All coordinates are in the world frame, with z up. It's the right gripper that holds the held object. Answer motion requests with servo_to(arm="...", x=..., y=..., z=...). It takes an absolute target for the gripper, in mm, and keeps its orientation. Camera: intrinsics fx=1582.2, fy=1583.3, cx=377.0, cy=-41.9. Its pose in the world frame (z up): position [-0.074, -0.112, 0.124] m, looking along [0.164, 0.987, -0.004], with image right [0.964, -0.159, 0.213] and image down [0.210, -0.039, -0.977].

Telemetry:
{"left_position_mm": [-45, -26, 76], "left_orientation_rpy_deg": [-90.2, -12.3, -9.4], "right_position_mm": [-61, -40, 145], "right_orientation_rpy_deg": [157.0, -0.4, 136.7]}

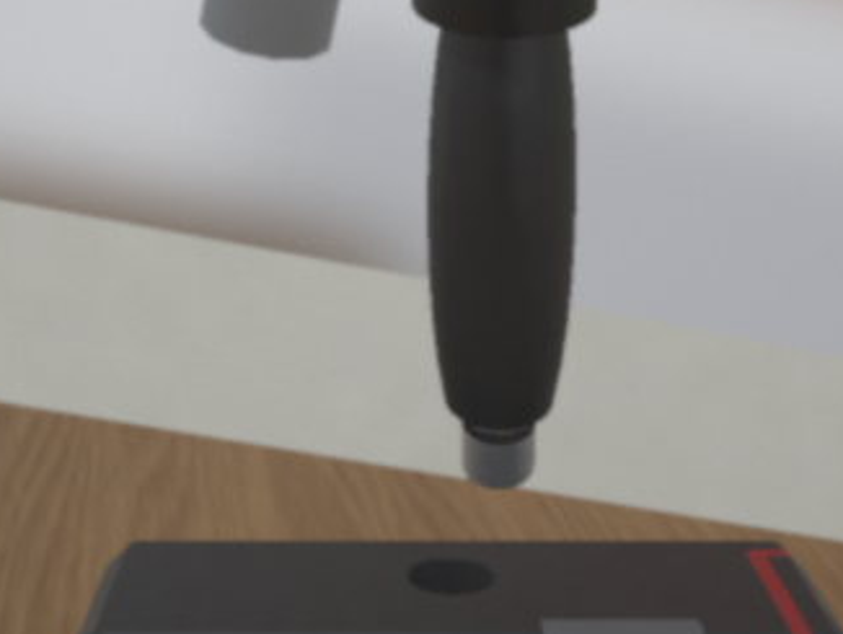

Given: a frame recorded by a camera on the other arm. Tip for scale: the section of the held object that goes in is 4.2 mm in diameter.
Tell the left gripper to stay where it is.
servo_to(arm="left", x=-45, y=-26, z=76)
